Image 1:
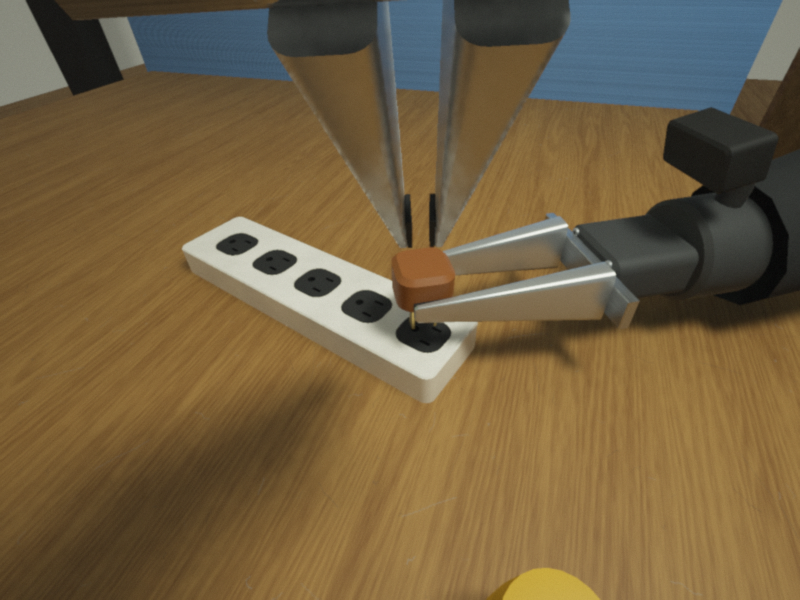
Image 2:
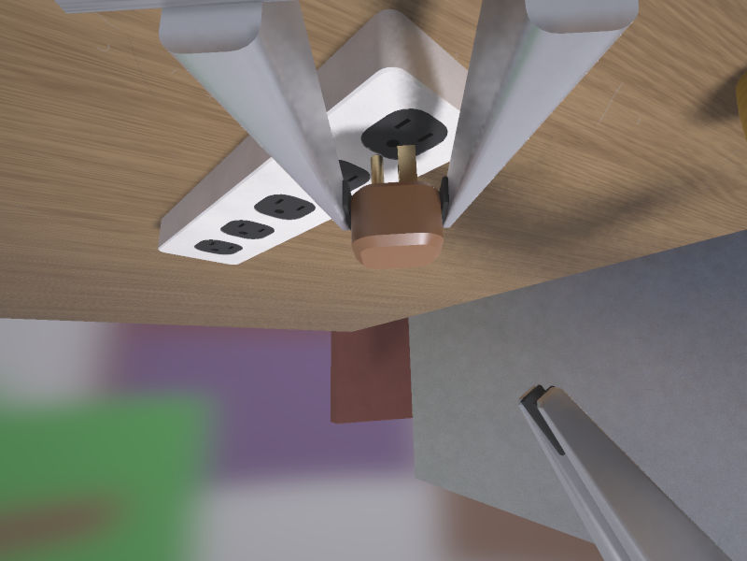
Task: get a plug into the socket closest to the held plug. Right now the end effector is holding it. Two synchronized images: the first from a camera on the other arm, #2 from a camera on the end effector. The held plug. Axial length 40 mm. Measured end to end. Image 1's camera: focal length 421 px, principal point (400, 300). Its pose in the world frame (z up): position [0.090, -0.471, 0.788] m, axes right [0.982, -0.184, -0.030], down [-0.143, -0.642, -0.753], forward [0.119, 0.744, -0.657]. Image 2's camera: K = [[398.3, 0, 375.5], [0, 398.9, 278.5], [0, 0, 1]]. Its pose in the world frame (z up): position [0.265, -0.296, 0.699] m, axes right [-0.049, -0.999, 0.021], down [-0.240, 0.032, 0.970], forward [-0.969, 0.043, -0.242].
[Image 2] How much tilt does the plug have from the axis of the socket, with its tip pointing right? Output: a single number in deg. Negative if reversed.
-1.2
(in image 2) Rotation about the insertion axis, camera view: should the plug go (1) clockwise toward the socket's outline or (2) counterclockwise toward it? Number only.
2
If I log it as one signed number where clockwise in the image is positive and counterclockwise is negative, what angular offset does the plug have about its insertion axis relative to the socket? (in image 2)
43.4°
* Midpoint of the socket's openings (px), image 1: (423, 332)
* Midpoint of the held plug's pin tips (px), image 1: (420, 317)
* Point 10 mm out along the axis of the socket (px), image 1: (423, 320)
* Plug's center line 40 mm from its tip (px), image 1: (422, 263)
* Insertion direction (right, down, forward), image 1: [0.03, 0.75, 0.66]
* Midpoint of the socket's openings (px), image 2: (403, 137)
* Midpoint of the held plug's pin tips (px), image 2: (392, 156)
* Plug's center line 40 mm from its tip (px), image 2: (398, 257)
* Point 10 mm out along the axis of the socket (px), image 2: (404, 160)
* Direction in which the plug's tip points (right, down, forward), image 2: [-0.04, -0.96, 0.26]
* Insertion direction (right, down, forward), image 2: [-0.02, -0.97, 0.24]
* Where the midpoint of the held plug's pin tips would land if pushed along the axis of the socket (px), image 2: (391, 138)
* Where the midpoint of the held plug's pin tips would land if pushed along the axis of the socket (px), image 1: (420, 327)
